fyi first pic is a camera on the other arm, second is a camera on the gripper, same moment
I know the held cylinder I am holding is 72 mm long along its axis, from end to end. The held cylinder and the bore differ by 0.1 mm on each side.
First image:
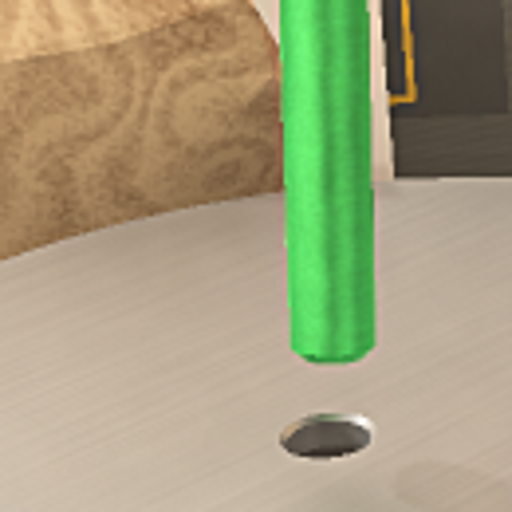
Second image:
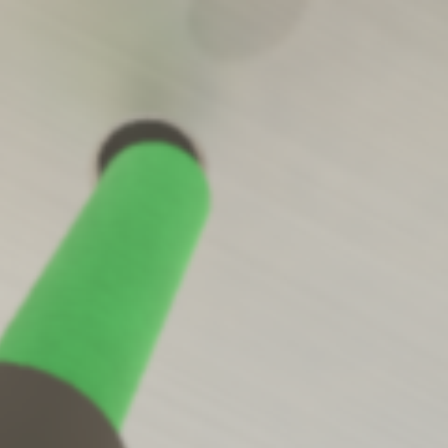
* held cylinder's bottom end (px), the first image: (333, 356)
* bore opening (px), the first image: (327, 435)
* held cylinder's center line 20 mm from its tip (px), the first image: (328, 189)
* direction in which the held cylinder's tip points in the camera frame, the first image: [0.02, 0.97, 0.23]
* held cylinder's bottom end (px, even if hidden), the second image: (158, 190)
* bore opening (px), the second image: (147, 170)
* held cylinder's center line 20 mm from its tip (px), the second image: (111, 281)
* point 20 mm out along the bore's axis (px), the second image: (146, 251)
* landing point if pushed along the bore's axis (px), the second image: (158, 150)
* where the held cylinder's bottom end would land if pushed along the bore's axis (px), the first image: (341, 440)

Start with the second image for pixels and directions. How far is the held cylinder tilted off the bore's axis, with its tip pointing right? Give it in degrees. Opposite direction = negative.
+10.7

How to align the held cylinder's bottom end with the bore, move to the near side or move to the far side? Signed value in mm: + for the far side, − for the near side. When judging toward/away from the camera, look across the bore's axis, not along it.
+2.2

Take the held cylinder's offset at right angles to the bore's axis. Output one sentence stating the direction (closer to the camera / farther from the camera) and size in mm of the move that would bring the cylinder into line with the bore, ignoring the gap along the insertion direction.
Move it 2.2 mm farther from the camera.

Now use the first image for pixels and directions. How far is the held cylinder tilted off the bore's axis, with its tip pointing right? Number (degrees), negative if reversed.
-3.9

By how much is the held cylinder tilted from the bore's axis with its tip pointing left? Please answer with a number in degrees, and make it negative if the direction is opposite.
+3.9
